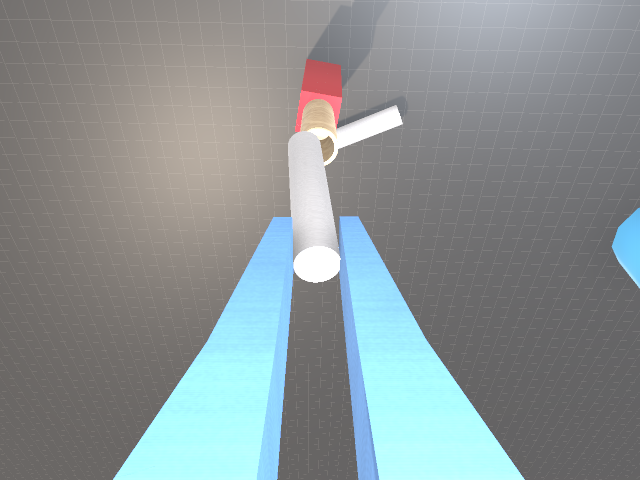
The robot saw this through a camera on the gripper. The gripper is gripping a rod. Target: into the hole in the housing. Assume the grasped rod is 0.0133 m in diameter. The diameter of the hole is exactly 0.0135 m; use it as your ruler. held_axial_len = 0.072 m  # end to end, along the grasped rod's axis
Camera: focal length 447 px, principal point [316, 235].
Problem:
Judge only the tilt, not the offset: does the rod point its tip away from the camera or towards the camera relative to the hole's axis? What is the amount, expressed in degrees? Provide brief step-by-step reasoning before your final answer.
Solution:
If it were straight, the rod would be seen about 16° from end-on
It's seen about 27° from end-on
Its tail end leans 27 - 16 = 11° away from the camera, so its tip points towards the camera
=> towards, 11°
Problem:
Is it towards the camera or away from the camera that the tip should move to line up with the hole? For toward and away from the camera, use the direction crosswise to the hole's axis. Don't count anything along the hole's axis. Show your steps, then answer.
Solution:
Tip at [304, 146], hole at [318, 147]
Gap along the axis ≈ 5.7 mm
Pushed straight in, it lands at [304, 142]
Its miss has a component of 4.6 px towards the camera
Scale that way ≈ 2.35 px/mm
Offset = 4.6 / 2.35 = 2.0 mm
=> away
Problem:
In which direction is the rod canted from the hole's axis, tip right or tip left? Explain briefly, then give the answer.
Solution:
Tip at [304, 146]
50 mm back along its center line: [312, 217]
If it were straight, that would be at [299, 193]
The difference has a component of 13.2 px right
At about 3.22 px/mm, that's 13.2 / 3.22 = 4.1 mm
Its tail end leans asin(4.1 / 50) = 5° that way, so its tip points left
=> left
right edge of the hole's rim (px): [334, 148]
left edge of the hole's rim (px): [302, 146]
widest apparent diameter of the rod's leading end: 33 px
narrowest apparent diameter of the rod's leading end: 30 px
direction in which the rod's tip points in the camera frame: [-0.07, -0.61, 0.79]
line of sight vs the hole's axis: 17°
